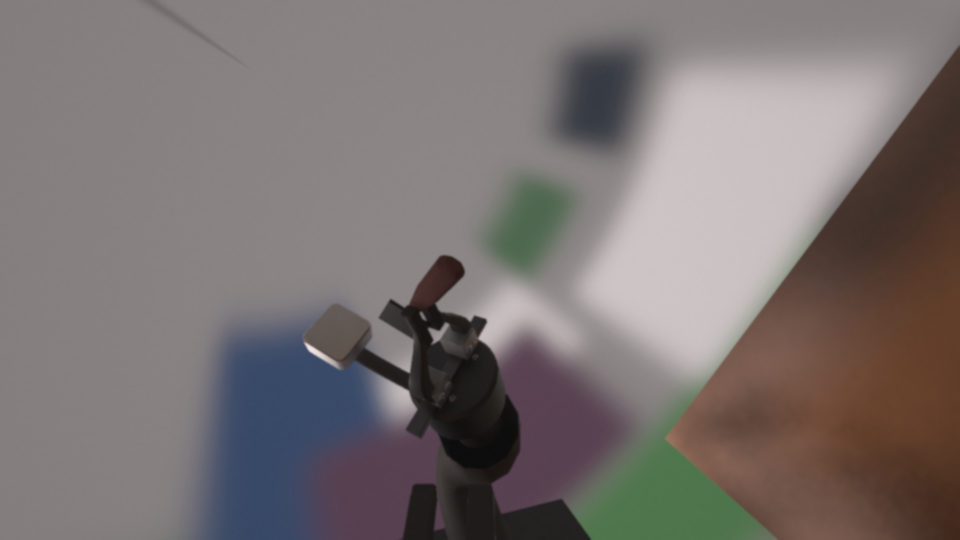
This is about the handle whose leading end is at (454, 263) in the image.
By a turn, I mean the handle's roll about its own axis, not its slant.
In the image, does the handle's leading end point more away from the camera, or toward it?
Toward
